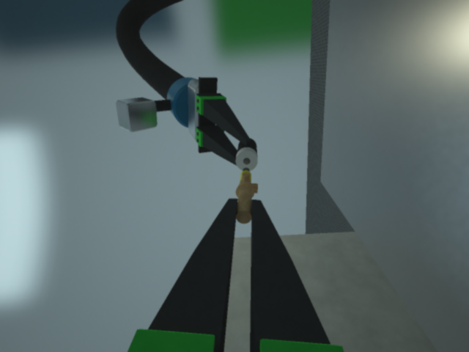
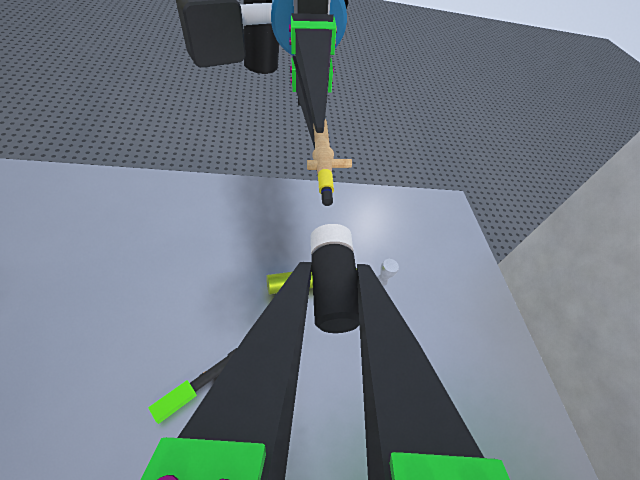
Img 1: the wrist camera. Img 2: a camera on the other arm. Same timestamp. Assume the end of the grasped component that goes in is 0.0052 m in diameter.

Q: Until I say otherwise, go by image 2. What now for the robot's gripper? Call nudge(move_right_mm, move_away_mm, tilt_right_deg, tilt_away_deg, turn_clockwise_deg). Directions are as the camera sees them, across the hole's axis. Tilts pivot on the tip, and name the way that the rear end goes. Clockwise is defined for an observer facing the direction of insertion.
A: nudge(0.0, 0.0, 0, 0, 0)
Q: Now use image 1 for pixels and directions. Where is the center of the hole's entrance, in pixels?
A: (246, 161)
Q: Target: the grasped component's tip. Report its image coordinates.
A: (246, 170)
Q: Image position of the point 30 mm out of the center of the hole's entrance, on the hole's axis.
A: (245, 176)
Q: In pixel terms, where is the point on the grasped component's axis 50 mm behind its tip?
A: (244, 207)
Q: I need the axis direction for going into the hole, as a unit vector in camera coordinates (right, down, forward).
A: [0.06, -0.41, 0.91]
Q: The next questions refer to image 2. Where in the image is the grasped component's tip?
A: (327, 202)
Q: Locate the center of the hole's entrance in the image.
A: (330, 236)
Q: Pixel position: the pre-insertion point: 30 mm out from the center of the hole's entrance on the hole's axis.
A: (326, 185)
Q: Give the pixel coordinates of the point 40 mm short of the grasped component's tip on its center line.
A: (322, 145)
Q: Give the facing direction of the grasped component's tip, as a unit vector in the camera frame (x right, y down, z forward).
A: [0.06, 0.81, -0.58]
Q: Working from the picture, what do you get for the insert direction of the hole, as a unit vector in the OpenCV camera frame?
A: [0.06, 0.81, -0.58]
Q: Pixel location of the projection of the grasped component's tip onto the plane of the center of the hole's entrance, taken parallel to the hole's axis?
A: (330, 236)
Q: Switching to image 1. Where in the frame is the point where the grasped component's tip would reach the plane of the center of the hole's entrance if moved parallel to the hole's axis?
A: (246, 161)
